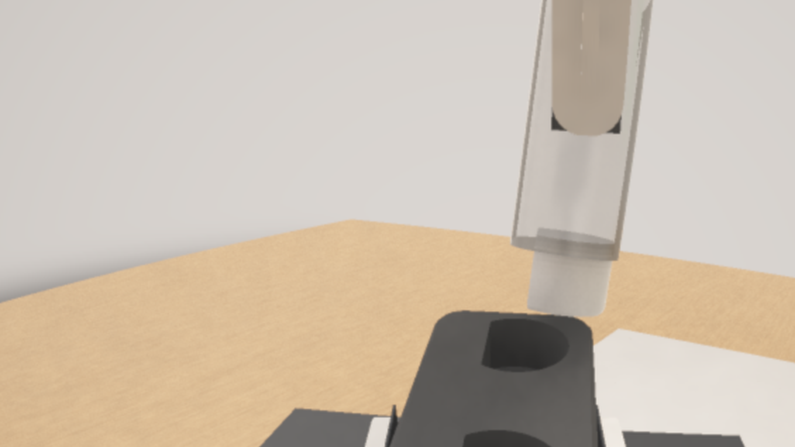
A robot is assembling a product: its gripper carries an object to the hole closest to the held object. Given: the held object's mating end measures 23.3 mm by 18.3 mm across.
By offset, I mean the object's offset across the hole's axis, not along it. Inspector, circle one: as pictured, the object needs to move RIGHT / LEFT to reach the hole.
Left
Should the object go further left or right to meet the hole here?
left
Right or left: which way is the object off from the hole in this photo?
It's off to the right.
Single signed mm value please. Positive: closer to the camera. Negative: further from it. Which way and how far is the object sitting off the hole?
-11.2
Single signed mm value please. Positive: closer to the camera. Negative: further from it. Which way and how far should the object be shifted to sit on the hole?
11.2
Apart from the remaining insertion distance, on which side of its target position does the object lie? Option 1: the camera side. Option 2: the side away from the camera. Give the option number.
2
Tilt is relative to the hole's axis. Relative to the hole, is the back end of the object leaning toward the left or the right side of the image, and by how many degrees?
Toward the right side, 6 degrees
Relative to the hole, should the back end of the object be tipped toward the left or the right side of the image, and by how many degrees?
Toward the left side, 6 degrees
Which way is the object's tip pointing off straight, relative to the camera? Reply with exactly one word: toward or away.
toward
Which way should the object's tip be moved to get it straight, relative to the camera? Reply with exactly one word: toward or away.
away
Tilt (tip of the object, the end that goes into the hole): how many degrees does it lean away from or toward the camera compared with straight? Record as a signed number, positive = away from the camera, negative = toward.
-16°
